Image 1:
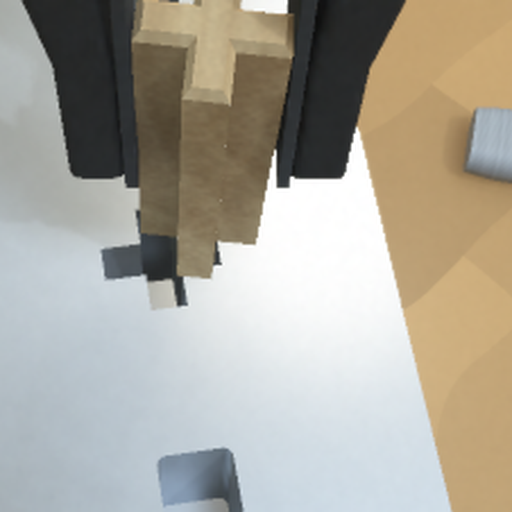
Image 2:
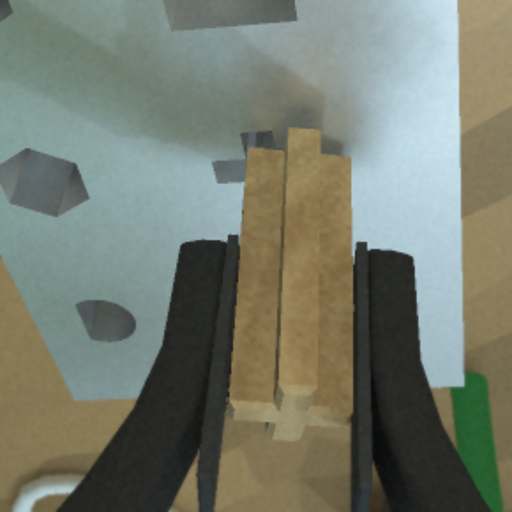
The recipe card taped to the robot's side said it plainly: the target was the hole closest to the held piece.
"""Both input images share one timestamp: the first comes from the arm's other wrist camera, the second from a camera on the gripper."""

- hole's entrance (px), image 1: (161, 256)
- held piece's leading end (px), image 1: (200, 226)
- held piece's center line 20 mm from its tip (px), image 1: (206, 145)
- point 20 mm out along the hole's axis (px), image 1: (157, 160)
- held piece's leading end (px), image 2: (298, 157)
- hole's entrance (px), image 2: (263, 169)
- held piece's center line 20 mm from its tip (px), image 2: (294, 269)
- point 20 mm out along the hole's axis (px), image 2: (254, 267)
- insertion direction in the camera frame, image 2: [0.04, -0.65, 0.76]
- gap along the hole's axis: 1 mm
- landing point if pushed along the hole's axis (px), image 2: (298, 152)
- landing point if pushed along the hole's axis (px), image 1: (200, 231)

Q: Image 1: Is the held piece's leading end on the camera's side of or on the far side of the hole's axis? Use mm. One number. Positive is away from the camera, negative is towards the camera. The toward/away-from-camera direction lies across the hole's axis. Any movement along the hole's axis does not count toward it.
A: 4

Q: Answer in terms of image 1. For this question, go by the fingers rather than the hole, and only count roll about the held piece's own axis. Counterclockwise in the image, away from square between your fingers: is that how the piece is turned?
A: No

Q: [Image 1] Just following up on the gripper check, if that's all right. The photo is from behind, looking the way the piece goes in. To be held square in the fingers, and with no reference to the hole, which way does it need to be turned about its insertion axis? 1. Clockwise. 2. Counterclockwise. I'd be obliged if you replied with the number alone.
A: 2

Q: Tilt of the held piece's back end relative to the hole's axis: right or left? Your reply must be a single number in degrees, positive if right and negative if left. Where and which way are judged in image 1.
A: 1

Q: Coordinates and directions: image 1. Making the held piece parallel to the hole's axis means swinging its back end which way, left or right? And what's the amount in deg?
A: 1 degree left

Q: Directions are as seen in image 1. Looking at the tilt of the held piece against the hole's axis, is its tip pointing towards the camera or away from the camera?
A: away

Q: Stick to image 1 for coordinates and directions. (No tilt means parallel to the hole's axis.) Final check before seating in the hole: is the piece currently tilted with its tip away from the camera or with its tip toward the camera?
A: It is tilted with its tip 8° away from the camera.

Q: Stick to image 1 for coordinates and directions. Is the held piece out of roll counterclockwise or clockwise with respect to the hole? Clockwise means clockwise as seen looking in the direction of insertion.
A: clockwise

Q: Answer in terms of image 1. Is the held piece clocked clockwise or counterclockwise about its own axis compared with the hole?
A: clockwise

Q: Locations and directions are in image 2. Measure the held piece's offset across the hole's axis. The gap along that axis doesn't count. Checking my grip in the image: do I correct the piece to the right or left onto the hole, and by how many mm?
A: Left, 5 mm

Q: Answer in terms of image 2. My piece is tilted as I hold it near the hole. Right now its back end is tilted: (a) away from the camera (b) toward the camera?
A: a

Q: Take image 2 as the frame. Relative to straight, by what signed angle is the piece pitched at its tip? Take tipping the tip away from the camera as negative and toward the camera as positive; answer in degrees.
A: +8°

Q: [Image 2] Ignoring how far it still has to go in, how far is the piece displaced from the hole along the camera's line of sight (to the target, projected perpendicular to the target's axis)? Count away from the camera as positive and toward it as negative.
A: -4 mm

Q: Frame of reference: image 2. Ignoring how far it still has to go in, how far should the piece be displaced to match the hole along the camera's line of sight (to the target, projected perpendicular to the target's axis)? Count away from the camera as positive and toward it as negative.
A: +4 mm
